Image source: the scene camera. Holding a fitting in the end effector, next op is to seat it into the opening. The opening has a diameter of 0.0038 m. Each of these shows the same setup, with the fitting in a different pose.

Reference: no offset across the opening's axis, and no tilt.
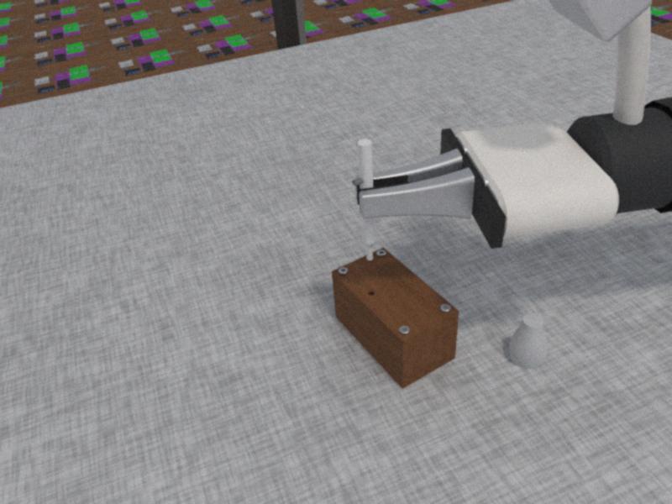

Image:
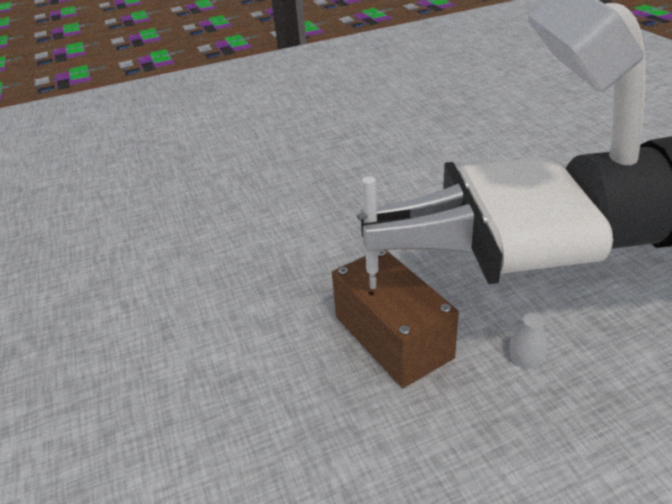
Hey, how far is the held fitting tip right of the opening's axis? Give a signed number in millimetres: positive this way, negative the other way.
1.2
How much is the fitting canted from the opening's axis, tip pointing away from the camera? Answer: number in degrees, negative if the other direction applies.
0
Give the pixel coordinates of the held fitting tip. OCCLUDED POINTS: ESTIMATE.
(373,287)
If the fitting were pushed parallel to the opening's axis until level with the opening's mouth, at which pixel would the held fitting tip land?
(373,293)

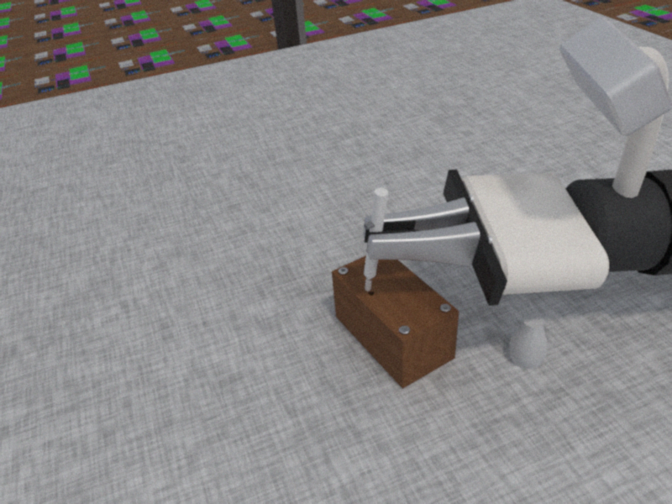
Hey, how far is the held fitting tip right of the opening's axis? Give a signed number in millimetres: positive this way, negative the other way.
-2.0
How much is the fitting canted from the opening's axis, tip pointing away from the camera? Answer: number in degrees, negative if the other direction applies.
6
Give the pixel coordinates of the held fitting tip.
(367,288)
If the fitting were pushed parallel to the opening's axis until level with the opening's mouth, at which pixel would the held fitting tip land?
(367,292)

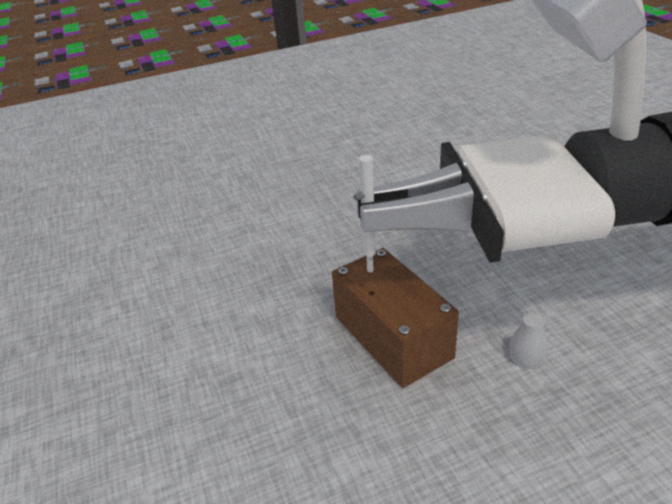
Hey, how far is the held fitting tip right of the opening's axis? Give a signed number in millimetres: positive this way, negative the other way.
0.0
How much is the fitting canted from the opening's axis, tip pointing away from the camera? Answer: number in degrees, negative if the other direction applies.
0
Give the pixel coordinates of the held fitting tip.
(370,270)
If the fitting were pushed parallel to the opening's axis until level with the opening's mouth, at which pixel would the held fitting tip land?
(371,293)

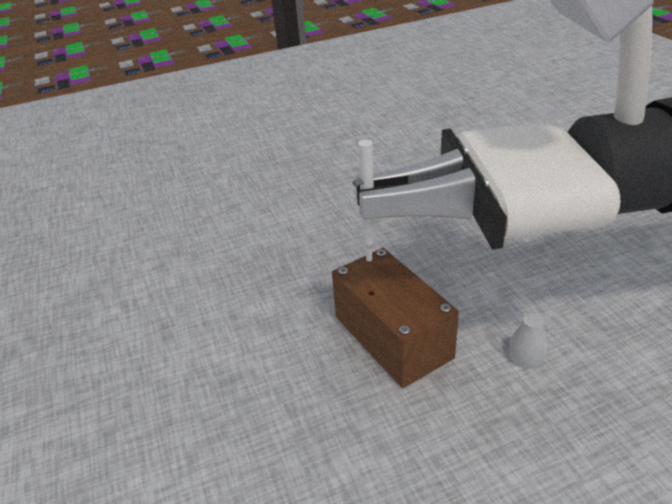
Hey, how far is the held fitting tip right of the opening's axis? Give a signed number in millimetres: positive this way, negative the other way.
-0.3
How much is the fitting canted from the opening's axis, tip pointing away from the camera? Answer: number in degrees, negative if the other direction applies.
0
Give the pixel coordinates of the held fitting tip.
(369,259)
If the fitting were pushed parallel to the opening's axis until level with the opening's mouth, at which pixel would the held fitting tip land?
(370,294)

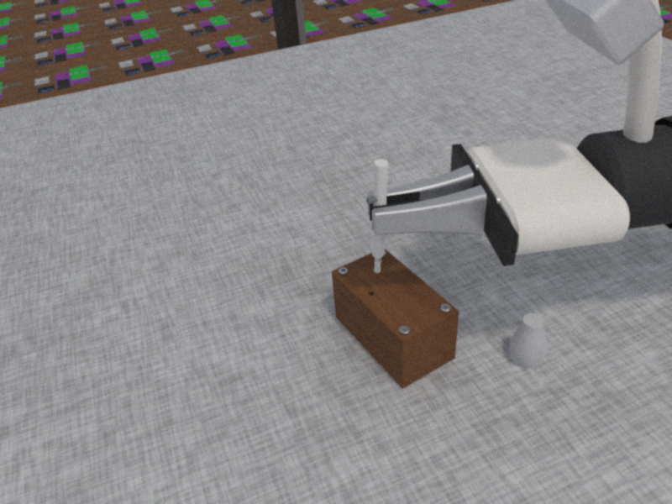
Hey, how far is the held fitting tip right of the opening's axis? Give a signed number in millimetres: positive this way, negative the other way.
4.1
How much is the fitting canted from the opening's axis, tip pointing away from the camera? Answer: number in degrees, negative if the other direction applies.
3
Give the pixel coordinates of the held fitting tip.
(377,270)
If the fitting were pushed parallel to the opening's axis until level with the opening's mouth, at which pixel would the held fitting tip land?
(378,293)

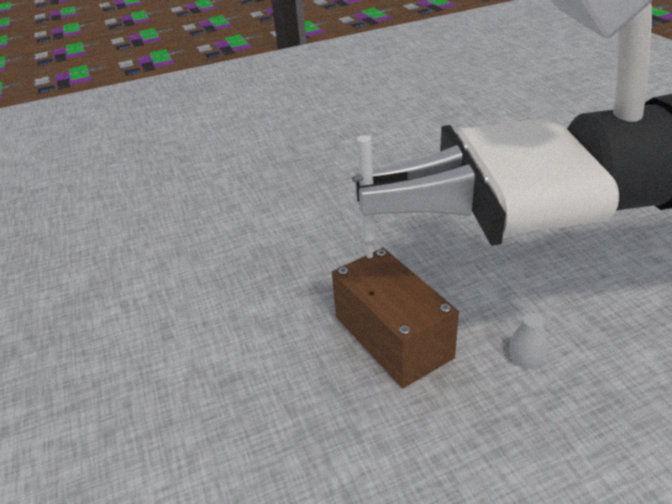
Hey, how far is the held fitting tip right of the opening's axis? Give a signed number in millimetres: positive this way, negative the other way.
0.0
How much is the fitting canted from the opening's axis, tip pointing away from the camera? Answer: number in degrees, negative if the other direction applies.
-1
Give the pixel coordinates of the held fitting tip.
(369,256)
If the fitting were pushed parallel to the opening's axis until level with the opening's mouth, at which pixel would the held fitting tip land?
(371,293)
